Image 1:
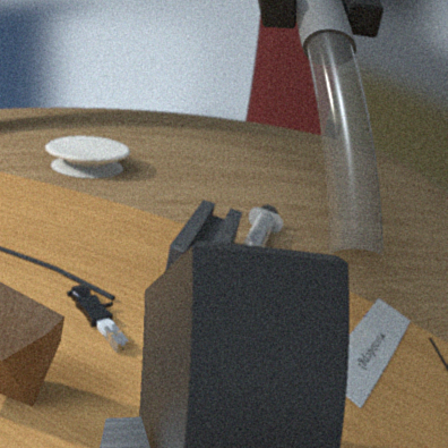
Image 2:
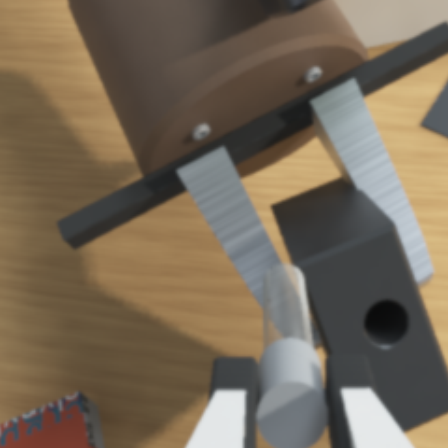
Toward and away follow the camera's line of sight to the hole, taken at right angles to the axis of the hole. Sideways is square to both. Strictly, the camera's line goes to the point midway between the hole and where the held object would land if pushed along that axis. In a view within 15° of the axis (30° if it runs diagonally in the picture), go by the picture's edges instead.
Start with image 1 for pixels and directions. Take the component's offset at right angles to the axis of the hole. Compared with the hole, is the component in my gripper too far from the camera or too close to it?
It's too close to the camera.
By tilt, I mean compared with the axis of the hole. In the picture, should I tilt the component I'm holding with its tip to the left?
No
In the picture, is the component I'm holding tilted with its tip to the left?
Yes
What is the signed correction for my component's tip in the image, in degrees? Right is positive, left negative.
4°
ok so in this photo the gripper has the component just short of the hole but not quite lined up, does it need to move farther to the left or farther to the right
farther to the left
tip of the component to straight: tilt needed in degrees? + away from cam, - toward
+4°
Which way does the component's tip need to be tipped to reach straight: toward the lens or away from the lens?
Away from the lens, by 4°.
